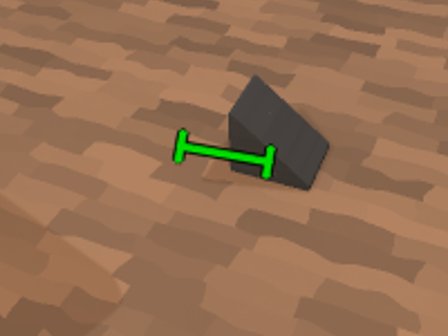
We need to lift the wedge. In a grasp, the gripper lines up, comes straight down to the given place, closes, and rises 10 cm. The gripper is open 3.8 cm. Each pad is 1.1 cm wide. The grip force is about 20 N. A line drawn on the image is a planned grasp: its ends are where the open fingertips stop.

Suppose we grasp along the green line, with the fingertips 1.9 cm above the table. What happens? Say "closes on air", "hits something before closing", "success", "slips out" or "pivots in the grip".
closes on air
